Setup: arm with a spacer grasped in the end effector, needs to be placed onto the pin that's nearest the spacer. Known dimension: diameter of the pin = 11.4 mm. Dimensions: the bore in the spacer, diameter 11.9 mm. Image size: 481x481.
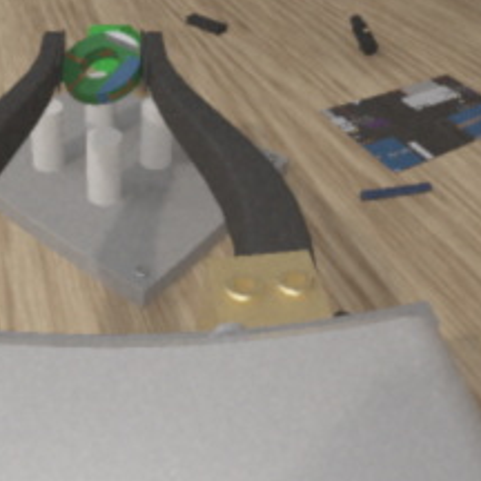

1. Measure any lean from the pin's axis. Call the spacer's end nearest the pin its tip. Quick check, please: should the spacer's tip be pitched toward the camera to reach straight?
Yes
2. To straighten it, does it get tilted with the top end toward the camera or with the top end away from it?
Top away
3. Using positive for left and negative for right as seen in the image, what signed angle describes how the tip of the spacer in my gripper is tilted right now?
-15°
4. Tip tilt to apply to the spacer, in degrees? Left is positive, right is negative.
+15°
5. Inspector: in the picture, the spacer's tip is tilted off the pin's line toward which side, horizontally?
Right
